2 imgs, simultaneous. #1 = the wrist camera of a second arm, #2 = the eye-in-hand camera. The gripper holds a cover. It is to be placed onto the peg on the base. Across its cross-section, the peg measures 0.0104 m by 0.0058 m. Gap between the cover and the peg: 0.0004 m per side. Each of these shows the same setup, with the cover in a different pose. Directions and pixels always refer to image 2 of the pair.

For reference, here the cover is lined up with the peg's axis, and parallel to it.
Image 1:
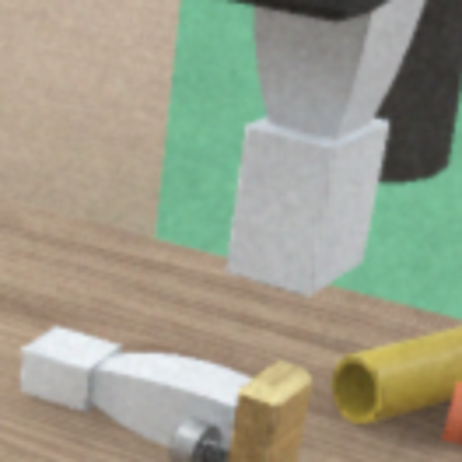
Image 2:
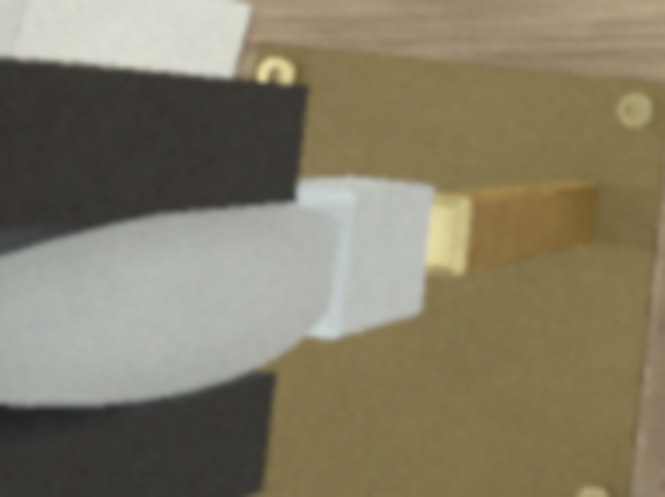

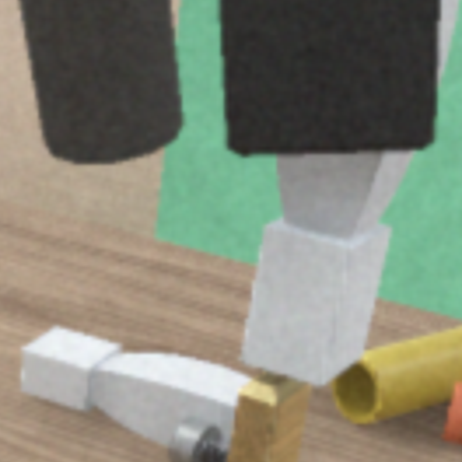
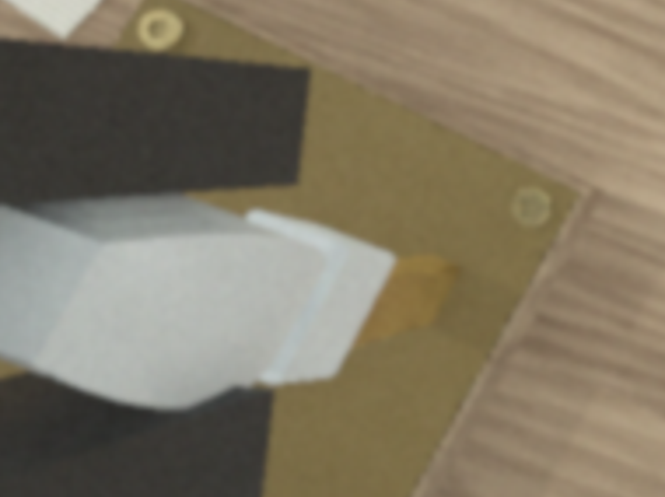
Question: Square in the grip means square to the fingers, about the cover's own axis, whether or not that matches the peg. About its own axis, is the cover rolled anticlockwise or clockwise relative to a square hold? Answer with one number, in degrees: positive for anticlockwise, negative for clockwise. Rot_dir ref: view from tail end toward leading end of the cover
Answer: -18

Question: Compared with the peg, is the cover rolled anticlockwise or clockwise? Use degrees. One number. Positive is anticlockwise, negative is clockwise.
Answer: +4

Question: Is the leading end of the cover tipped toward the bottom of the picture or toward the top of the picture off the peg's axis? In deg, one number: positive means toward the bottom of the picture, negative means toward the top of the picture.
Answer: +5
